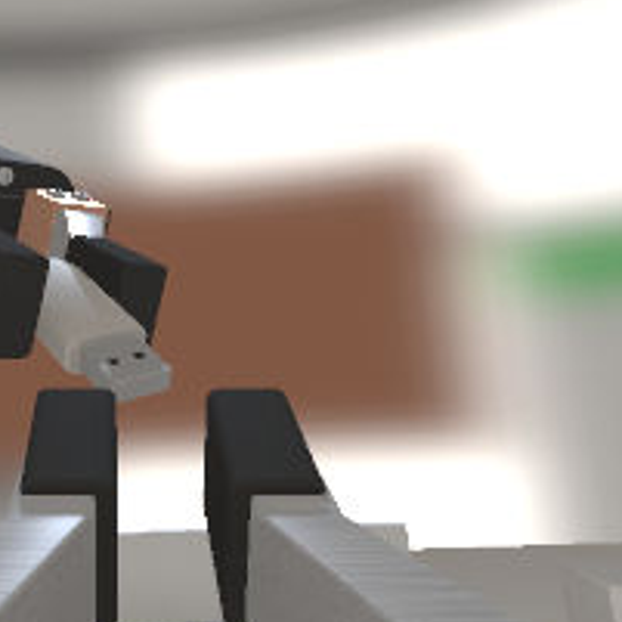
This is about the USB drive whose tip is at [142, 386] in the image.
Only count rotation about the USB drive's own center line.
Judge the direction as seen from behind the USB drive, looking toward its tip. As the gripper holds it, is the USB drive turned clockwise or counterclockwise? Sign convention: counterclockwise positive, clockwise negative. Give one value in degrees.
-14
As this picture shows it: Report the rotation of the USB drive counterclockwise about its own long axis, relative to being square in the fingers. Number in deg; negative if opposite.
14
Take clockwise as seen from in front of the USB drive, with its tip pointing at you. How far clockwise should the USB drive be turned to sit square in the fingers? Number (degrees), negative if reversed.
14
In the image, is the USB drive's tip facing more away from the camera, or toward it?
Toward
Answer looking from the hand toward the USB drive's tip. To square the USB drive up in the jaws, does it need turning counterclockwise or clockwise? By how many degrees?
14° counterclockwise
